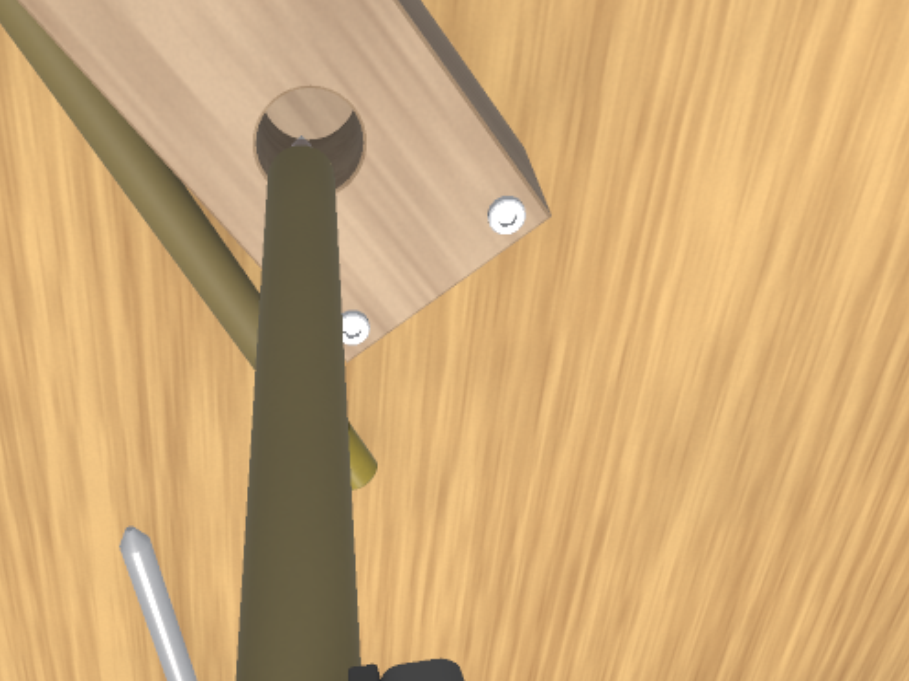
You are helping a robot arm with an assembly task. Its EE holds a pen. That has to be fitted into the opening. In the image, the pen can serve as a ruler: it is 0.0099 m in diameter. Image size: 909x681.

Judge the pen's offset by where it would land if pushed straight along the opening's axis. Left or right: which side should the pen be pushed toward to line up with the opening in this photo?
right

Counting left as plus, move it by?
-1.3 mm

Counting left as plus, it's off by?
1.3 mm

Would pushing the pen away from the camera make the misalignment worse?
No
